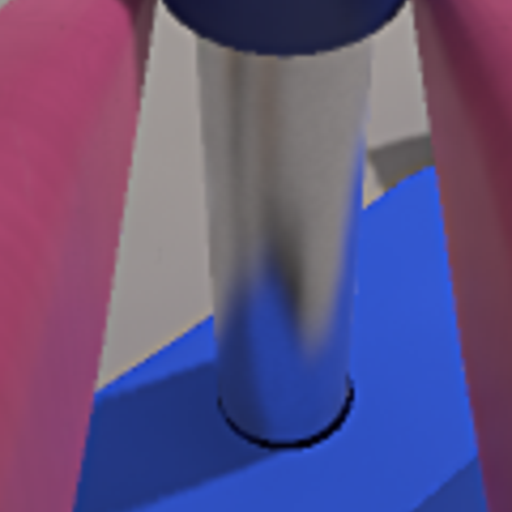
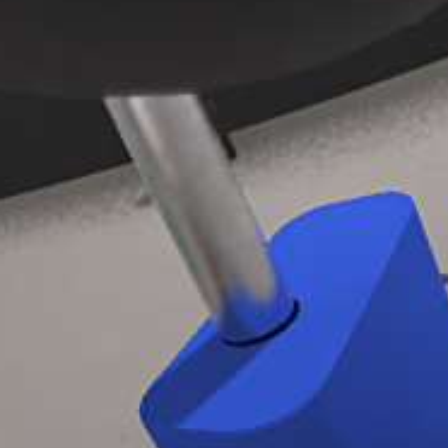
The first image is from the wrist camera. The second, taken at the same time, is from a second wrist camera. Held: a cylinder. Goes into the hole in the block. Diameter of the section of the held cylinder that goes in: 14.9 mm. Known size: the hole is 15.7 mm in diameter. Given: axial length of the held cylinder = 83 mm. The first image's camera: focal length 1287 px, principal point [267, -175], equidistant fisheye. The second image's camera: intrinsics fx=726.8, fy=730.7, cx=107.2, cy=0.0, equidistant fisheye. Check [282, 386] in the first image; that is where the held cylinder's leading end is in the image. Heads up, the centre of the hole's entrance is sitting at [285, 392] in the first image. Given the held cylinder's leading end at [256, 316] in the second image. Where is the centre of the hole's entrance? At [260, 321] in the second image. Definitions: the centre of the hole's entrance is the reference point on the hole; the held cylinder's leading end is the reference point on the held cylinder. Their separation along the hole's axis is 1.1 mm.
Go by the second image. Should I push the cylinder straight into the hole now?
Yes. It's lined up and straight, so push it straight in.
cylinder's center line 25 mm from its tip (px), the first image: [283, 261]
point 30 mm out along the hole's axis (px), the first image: [286, 239]
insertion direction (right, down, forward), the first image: [0.01, 0.83, 0.56]
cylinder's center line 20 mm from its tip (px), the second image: [213, 227]
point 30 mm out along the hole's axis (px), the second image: [195, 184]
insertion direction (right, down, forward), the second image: [0.43, 0.90, 0.01]
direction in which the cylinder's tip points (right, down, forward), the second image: [0.43, 0.90, 0.01]
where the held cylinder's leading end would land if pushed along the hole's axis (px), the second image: [258, 321]
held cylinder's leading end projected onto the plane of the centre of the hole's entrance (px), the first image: [282, 391]
